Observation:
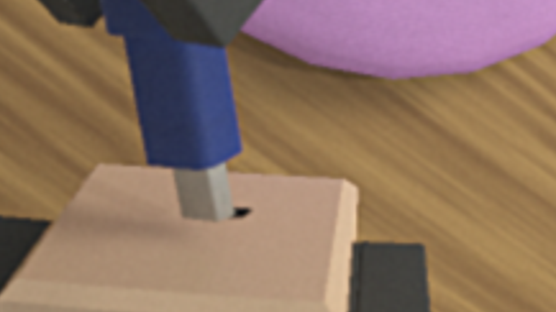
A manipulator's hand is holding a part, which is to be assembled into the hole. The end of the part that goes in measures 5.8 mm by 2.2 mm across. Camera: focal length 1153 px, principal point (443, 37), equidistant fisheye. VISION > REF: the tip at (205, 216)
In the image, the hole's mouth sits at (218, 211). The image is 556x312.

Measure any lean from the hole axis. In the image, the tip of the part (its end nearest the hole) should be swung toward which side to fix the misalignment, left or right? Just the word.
left
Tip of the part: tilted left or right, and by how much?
Right by 10°
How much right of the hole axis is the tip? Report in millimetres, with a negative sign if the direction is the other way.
-1.3
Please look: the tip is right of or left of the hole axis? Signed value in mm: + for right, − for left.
-1.3
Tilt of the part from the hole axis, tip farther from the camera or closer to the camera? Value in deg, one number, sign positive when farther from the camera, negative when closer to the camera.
-2
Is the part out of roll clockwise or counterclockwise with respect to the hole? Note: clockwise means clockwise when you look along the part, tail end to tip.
clockwise
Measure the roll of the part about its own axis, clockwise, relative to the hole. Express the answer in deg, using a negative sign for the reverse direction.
+28
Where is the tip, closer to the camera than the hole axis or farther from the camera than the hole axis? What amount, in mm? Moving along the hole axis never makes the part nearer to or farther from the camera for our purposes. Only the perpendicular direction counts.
closer, 6.1 mm
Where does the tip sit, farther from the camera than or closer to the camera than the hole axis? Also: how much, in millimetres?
closer, 6.1 mm
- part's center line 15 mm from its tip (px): (178, 68)
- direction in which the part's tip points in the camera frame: [0.12, 0.97, 0.23]
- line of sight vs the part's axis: 69 degrees
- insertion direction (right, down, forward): [-0.06, 0.97, 0.24]
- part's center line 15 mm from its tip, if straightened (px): (205, 67)
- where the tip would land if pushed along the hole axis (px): (206, 235)
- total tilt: 10 degrees
